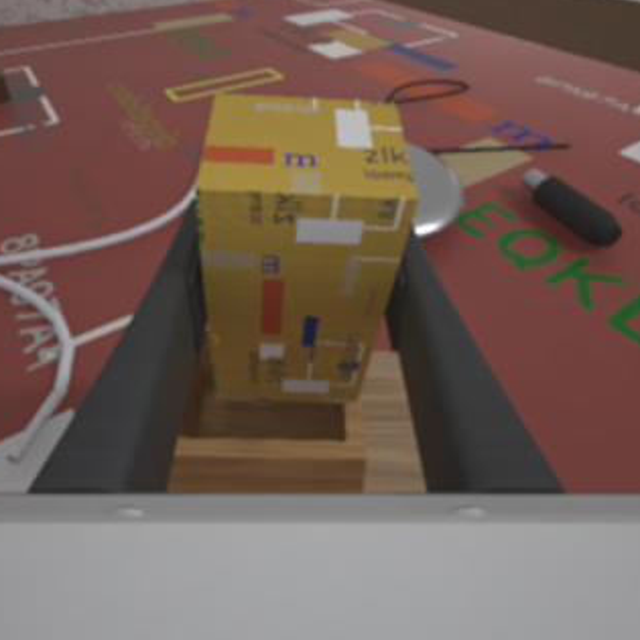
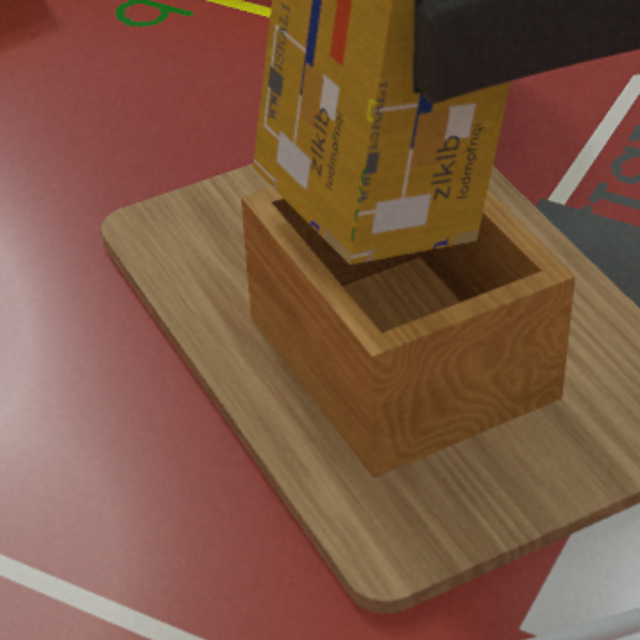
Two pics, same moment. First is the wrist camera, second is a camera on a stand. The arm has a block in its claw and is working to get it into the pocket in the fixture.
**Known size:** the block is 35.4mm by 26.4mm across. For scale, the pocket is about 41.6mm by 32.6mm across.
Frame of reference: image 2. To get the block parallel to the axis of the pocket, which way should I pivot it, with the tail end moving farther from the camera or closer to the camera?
Closer
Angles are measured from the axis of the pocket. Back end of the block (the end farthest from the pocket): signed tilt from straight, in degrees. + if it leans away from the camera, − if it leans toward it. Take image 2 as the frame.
9°
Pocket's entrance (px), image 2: [403, 235]
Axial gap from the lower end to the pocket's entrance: 5.2 mm
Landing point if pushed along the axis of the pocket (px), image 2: [363, 226]
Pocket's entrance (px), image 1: [264, 380]
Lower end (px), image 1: [287, 351]
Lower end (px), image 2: [362, 204]
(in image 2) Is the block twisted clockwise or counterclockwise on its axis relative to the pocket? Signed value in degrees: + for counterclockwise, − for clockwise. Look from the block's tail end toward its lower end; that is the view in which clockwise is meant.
+1
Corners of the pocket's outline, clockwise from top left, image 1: [198, 331], [339, 333], [346, 441], [172, 438]
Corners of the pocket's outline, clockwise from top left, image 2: [271, 202], [422, 149], [541, 271], [381, 333]
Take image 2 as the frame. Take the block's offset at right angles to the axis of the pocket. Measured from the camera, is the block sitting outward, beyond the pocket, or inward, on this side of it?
Outward
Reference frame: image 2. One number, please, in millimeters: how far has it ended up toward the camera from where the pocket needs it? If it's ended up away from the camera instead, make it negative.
-2.7 mm
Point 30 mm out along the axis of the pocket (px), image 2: [404, 96]
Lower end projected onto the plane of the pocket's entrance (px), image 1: [287, 365]
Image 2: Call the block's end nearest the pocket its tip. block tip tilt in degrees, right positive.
-9
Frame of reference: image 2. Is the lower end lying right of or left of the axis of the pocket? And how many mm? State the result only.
7.3 mm left
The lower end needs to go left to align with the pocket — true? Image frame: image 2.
No
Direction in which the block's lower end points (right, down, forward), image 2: [-0.14, 0.79, 0.59]
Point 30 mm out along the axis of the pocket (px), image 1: [260, 296]
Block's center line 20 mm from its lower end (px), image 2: [379, 102]
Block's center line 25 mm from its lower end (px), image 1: [292, 298]
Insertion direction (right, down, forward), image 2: [0.01, 0.70, 0.72]
